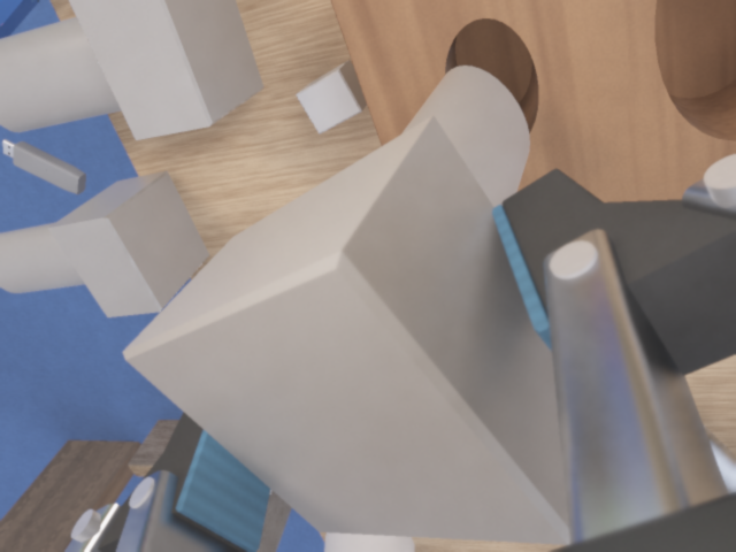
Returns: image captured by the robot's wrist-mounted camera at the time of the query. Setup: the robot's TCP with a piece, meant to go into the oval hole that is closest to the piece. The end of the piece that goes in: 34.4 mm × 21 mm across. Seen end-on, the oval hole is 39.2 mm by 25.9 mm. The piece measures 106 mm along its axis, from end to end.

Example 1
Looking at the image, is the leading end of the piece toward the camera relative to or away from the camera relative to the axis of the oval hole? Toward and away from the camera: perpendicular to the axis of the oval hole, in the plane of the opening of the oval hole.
away

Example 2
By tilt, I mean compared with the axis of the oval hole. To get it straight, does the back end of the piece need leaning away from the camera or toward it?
Toward the camera

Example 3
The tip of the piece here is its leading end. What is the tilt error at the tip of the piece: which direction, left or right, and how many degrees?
Right, 10°

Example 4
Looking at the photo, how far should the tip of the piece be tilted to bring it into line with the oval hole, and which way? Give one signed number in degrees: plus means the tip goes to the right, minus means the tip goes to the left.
-10°

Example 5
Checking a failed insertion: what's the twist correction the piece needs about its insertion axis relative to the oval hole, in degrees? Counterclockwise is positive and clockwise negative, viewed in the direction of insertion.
-17°

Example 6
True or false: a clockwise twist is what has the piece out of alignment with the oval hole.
False

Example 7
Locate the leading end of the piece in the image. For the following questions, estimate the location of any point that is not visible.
(485,121)

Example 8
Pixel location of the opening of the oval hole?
(491,90)

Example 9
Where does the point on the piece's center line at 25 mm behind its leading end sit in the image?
(464,163)

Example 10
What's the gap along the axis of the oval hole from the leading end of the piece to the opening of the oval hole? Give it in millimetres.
Hard to tell from nearly end-on: about 6 to 23 mm. A side view would help.

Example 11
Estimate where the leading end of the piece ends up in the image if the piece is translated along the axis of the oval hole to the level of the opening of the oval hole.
(486,109)

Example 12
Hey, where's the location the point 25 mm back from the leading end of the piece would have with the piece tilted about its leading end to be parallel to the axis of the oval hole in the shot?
(482,154)
